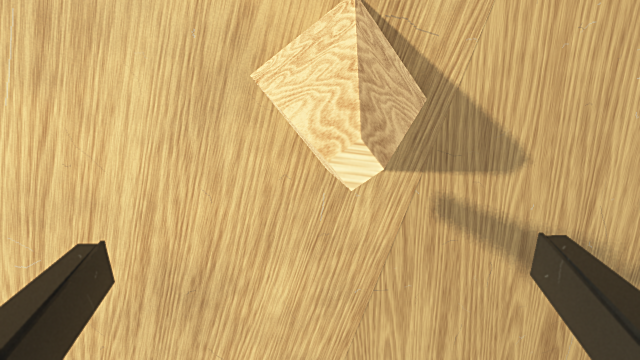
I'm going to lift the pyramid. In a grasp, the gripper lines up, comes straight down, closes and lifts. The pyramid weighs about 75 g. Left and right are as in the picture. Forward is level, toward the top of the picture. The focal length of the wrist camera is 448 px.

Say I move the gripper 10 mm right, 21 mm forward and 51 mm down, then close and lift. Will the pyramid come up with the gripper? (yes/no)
no

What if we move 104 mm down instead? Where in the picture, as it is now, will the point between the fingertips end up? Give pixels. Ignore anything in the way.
(319, 119)

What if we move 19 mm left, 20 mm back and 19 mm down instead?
(249, 282)

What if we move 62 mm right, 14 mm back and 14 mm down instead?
(565, 271)

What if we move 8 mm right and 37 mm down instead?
(348, 185)
